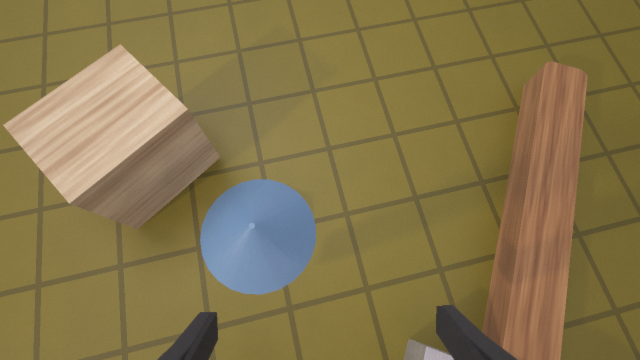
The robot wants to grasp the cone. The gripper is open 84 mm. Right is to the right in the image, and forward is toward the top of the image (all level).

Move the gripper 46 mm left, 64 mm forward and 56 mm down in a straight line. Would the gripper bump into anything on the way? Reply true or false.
true
